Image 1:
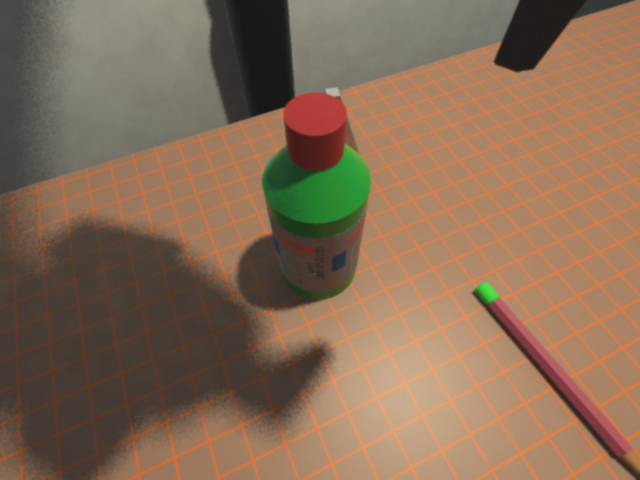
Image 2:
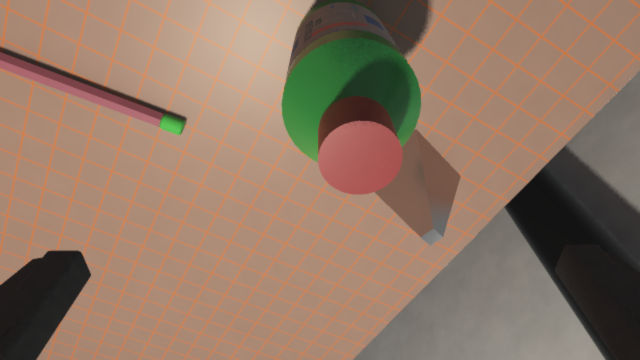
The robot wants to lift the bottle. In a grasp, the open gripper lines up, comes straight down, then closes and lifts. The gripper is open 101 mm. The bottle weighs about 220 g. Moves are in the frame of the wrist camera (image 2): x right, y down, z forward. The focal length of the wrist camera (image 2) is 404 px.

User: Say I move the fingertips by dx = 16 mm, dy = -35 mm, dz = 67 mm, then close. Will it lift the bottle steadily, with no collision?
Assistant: Yes.
